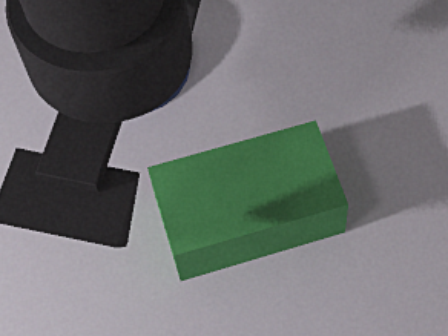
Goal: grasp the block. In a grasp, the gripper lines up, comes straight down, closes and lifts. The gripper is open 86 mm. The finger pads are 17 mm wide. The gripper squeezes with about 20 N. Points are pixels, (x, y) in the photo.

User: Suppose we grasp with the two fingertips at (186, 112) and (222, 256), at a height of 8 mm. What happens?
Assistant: A finger hits the block on the way in.
